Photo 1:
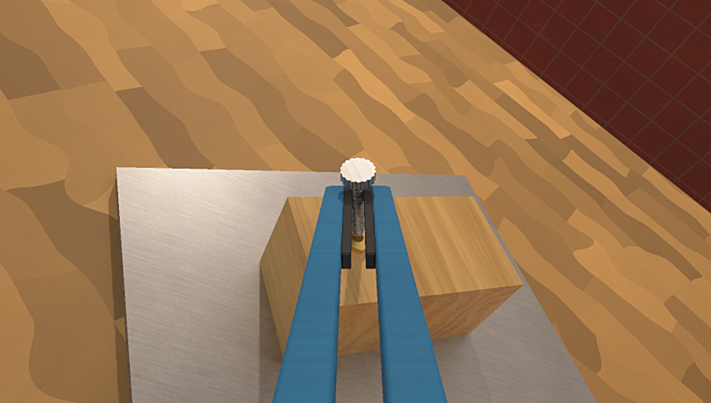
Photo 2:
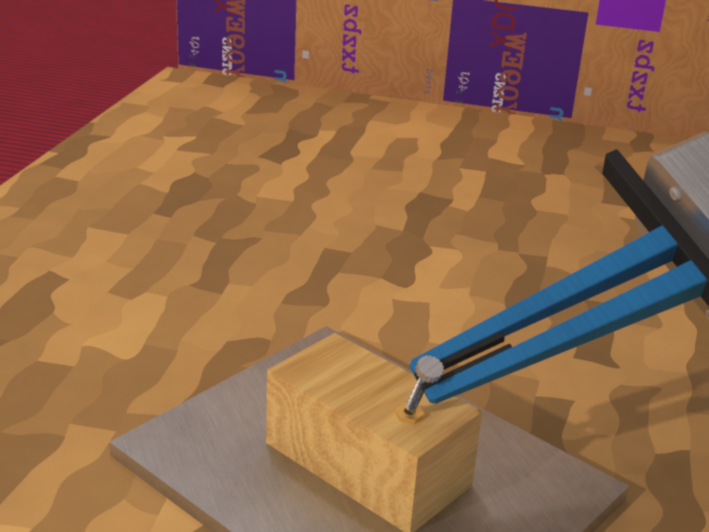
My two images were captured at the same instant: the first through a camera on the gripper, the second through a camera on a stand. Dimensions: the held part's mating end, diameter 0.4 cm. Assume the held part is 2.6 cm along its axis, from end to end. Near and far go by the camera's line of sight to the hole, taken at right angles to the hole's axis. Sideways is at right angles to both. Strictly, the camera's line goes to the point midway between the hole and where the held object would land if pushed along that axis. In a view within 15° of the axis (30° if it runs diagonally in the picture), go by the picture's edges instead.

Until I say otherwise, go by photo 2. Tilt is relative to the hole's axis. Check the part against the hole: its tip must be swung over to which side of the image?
Right
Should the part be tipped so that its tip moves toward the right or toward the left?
Its tip should move toward the right.
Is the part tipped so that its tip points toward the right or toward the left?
Its tip points toward the left.
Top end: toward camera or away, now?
toward
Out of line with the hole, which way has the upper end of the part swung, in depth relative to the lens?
Toward the lens
